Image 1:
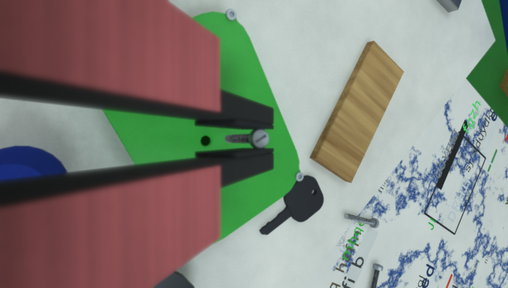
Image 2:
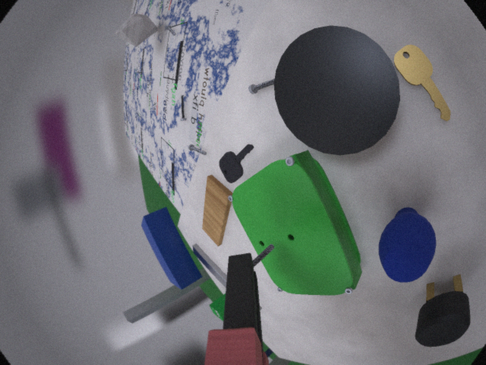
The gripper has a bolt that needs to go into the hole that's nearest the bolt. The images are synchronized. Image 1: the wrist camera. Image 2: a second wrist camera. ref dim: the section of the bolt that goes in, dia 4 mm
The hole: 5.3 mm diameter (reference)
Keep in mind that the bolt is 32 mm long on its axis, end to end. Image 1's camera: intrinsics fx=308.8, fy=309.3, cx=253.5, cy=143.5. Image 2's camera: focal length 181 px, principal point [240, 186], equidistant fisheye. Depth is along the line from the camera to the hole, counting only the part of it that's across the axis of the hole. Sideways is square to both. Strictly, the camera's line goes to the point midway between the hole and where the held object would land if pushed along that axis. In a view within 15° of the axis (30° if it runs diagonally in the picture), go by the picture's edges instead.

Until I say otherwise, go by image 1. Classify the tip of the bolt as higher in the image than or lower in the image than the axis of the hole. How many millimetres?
Higher, 3.8 mm
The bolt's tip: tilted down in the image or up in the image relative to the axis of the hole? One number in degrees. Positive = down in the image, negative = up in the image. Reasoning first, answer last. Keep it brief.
Tip at [228, 138]
30 mm back along its center line: [257, 138]
If it were straight, that would be at [256, 145]
The difference has a component of 6.5 px up in the image
At about 2.59 px/mm, that's 6.5 / 2.59 = 2.5 mm
Its back end leans asin(2.5 / 30) = 5° that way, so its tip points down in the image
Final answer: 5
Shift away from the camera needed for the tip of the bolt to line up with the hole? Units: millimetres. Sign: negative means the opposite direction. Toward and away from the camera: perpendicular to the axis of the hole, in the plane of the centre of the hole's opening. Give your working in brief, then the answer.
Image 1: tip at [228, 138], hole at [206, 141]
Image 2: tip at [272, 246], hole at [290, 238]
Let g be the gap along the axis, d the offset away from image 1's camera, and s the offset downward in image 1
s ≈ -3.8 mm
In image 1 it looks 9.6 mm out along the axis: 0.31 g + 0.95 d + 0.04 s = 9.6
In image 2 it looks 12.5 mm out along the axis: 0.72 g + 0.28 d - 0.63 s = 12.5
Solving: g = 11.5 mm, d = 6.5 mm
Final answer: -6.5
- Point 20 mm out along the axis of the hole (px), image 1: [220, 145]
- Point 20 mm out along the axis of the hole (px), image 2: [273, 254]
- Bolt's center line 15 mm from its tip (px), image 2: [258, 259]
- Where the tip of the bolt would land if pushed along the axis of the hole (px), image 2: [281, 237]
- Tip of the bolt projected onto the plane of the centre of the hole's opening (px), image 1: [220, 136]
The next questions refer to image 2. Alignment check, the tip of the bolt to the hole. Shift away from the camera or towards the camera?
Towards
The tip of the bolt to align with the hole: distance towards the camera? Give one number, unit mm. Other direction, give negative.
6.2
